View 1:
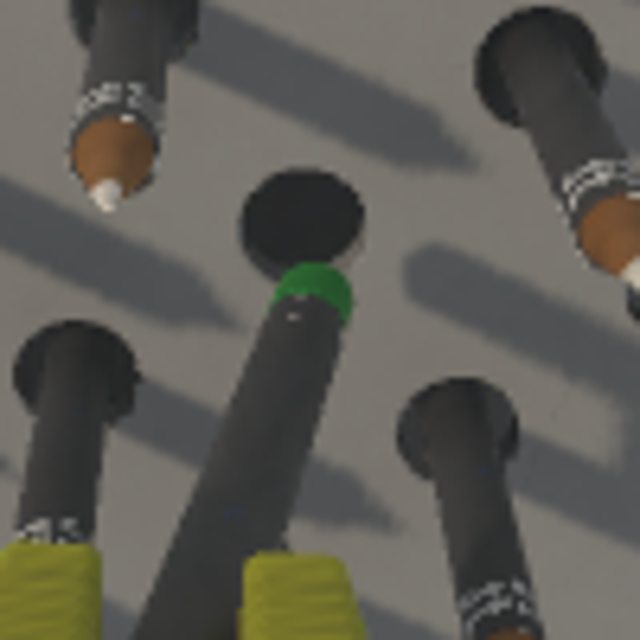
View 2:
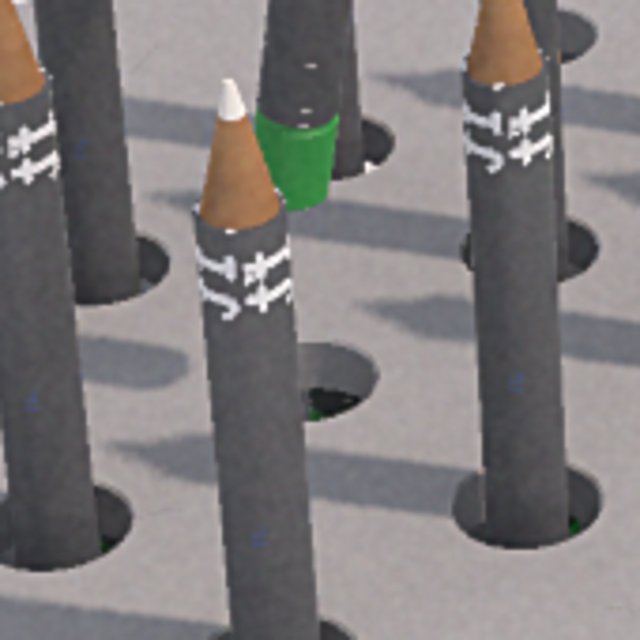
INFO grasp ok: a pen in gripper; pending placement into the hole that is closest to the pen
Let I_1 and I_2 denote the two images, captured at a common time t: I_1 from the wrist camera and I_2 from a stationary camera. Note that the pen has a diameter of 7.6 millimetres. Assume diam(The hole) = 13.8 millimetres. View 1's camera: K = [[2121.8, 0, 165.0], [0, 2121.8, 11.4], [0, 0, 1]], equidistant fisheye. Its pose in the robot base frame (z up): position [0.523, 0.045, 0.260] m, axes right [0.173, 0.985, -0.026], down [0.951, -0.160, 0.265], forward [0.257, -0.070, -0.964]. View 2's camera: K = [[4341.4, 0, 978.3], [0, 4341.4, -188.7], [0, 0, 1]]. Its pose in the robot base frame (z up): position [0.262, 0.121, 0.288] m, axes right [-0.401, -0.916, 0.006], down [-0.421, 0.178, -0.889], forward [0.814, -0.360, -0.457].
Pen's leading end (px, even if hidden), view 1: [315, 296]
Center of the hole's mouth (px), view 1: [304, 229]
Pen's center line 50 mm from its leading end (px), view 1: [239, 511]
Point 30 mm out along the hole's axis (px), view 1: [315, 345]
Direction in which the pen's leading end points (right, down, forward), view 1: [0.18, -0.20, 0.96]
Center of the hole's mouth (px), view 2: [304, 379]
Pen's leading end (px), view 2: [287, 194]
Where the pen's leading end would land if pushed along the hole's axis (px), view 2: [302, 389]
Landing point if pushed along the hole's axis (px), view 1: [307, 215]
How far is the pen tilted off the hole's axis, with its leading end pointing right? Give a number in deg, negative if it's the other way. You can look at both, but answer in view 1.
8
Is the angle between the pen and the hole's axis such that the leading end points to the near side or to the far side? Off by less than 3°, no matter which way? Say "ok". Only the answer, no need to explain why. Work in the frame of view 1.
Far side
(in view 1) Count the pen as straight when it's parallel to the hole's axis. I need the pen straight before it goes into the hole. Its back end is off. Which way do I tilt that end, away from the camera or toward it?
Away from the camera.
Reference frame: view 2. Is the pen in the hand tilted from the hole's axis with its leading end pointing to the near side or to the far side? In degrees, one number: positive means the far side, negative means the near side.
3
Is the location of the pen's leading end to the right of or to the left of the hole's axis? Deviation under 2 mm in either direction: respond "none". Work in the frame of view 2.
none
